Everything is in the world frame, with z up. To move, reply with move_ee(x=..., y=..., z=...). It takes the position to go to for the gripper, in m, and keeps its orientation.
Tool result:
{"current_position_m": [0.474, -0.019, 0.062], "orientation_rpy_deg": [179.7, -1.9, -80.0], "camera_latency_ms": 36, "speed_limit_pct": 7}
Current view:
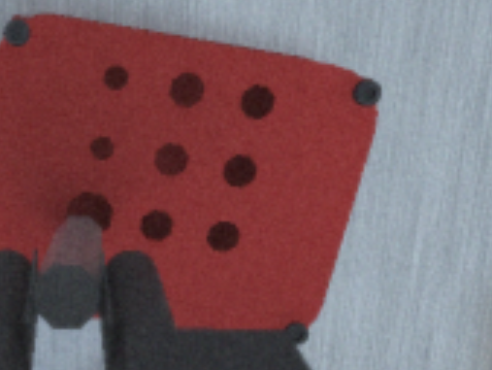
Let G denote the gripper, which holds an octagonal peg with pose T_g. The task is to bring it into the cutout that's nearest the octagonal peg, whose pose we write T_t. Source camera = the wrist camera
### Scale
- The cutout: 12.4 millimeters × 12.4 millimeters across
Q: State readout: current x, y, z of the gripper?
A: [0.474, -0.019, 0.062]
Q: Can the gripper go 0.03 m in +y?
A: move_ee(x=0.474, y=0.011, z=0.062)
